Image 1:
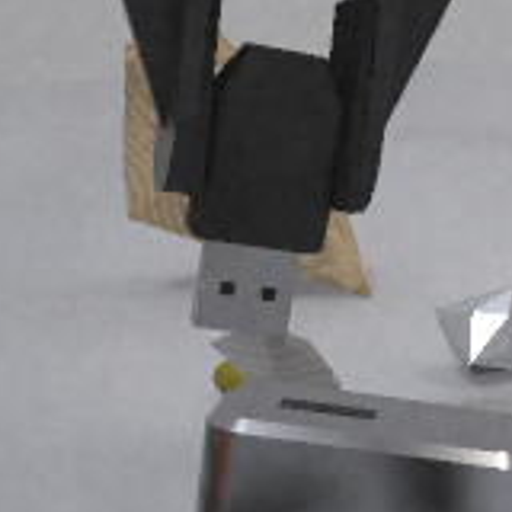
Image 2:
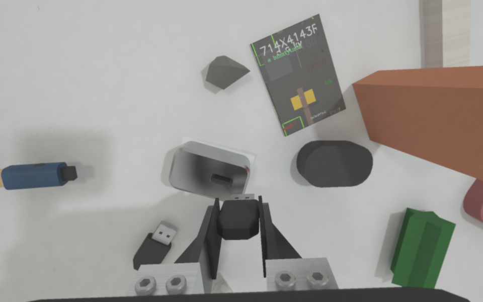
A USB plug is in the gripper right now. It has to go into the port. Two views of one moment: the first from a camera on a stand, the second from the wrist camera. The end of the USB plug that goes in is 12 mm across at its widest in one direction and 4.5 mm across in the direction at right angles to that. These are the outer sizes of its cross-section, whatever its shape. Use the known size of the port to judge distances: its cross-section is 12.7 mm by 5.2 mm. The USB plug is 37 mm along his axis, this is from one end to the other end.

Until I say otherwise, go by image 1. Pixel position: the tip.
(238, 328)
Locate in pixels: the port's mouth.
(328, 408)
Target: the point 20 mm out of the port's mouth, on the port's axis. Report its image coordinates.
(346, 261)
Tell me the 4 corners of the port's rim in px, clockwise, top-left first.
(283, 397), (378, 410), (374, 419), (276, 406)
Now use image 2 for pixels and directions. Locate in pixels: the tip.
(243, 197)
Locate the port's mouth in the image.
(221, 180)
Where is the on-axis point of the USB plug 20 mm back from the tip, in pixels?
(239, 214)
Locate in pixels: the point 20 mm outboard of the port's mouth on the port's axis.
(217, 194)
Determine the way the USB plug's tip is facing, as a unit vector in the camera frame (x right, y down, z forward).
[0.08, -0.20, 0.98]
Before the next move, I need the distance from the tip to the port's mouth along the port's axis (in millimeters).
8
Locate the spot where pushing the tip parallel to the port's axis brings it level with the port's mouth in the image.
(243, 192)
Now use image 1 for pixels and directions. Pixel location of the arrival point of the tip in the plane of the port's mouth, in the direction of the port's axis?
(231, 389)
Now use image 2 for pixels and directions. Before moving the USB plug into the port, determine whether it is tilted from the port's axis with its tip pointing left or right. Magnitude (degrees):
3 degrees right
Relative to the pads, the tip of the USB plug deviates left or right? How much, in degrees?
3 degrees right
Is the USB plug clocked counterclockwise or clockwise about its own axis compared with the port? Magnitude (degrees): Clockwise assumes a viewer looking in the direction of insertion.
20 degrees counterclockwise
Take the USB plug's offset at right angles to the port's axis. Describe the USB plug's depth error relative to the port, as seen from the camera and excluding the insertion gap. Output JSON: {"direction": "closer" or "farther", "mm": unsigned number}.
{"direction": "farther", "mm": 5}
